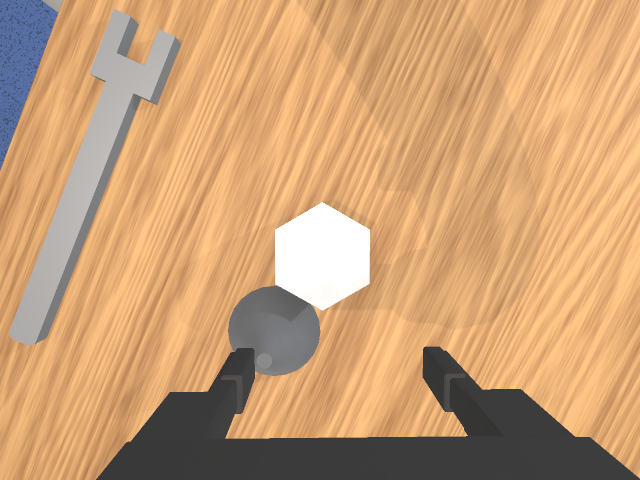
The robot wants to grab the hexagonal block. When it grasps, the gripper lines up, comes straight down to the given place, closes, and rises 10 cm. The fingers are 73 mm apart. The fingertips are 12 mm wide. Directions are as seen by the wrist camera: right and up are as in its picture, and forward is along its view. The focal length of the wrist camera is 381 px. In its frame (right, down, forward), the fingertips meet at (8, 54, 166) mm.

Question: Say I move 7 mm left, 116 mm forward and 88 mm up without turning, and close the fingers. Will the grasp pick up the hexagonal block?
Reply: No

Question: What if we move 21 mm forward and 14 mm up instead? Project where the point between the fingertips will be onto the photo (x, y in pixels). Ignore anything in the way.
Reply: (336, 321)

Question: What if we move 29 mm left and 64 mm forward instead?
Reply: (285, 328)
